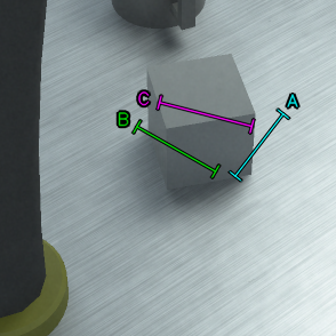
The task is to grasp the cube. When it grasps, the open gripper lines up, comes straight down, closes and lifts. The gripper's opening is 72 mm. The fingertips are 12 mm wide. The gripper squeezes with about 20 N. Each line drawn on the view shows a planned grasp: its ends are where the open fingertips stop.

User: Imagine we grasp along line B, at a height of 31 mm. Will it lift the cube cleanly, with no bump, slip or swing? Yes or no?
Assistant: No
